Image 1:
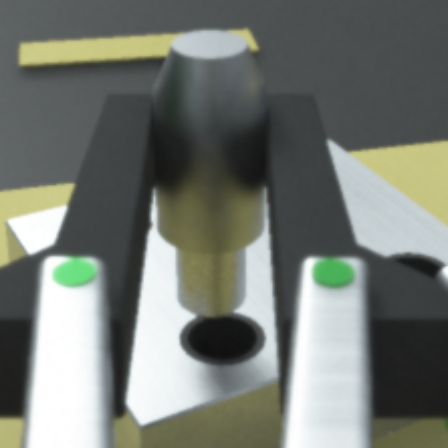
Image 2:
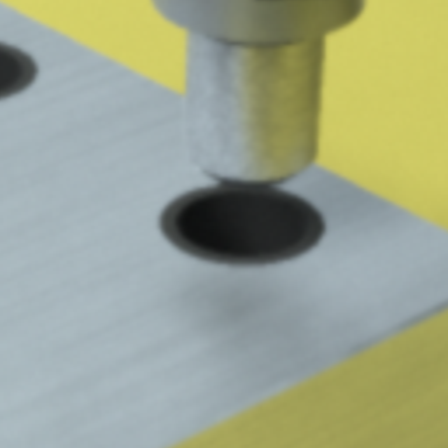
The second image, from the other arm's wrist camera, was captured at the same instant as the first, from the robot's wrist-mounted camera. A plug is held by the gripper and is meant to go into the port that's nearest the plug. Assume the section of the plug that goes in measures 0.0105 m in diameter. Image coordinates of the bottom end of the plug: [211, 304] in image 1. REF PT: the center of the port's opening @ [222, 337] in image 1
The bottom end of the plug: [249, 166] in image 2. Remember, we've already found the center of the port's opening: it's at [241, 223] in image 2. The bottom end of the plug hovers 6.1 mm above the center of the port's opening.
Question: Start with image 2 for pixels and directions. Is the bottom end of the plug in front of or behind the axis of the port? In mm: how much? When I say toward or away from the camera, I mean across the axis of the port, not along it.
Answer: 2 mm in front

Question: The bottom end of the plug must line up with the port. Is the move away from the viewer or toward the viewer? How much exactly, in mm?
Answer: 2 mm away

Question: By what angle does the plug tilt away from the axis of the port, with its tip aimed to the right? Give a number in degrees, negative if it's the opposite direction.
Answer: 0.2
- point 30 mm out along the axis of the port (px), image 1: [222, 164]
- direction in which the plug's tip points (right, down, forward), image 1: [0.00, 0.92, 0.38]
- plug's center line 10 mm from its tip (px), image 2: [255, 47]
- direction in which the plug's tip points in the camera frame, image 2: [0.00, 0.77, 0.64]
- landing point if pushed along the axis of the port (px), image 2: [246, 234]
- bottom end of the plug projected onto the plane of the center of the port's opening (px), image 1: [211, 337]
